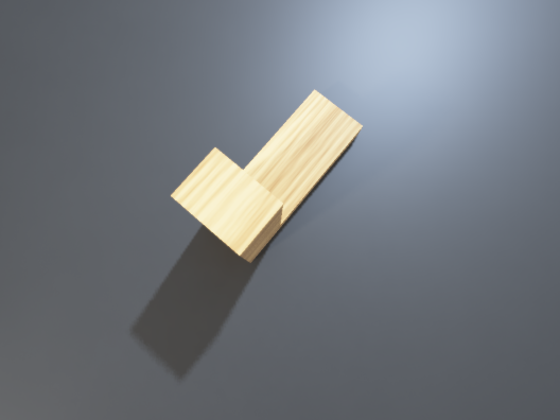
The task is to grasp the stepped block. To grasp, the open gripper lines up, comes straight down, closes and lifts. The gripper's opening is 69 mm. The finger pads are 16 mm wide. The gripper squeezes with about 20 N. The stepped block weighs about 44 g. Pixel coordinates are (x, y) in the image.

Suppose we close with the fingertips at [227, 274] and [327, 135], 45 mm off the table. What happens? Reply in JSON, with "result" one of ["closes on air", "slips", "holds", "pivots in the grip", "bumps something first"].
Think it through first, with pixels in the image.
Way in: clear.
The fingers overlap it by 24 mm from their tips.
Width at the pads: 22 mm
Once gripped, the pads press on it head-on.
Weight: about 44 g
Center of mass: [258, 193], 19 mm horizontally from the middle of where it's gripped
The pads can hold that.
Answer: {"result": "holds"}
